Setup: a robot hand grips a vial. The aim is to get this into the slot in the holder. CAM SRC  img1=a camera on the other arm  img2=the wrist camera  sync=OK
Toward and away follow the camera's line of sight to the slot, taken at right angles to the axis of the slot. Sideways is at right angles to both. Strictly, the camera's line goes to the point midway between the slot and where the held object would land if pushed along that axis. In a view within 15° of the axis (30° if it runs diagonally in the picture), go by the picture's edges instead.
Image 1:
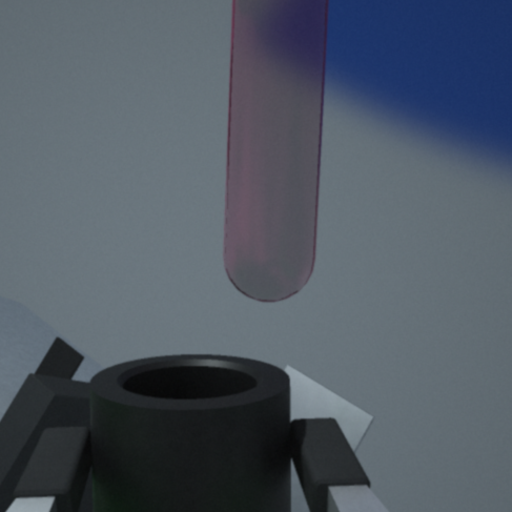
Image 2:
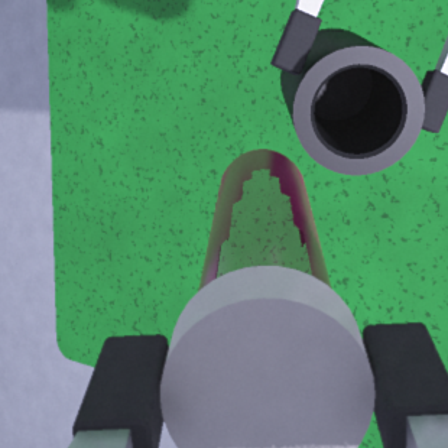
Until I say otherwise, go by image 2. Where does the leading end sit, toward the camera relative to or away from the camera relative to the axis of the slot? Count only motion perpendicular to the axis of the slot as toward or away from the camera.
Away
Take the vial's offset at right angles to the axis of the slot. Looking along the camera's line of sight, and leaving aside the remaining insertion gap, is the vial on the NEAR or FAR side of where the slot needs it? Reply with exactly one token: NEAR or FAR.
FAR
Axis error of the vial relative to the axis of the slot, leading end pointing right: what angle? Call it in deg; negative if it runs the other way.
1
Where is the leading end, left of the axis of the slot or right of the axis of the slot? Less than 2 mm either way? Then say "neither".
Left
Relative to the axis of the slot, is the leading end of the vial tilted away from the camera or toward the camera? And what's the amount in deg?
Away, 3°
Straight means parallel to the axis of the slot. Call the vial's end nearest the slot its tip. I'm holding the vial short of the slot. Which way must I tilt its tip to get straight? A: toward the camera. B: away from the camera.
A
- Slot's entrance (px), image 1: (189, 376)
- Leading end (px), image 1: (266, 301)
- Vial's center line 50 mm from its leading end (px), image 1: (275, 104)
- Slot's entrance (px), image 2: (359, 112)
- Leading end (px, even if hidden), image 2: (262, 180)
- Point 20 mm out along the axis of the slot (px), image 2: (372, 128)
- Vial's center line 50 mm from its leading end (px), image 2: (263, 242)
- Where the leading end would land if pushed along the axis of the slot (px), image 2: (260, 168)
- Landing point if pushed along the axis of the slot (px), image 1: (267, 346)
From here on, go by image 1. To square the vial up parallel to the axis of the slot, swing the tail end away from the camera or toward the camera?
Away
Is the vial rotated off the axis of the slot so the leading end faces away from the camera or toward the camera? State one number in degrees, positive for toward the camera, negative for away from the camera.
-2
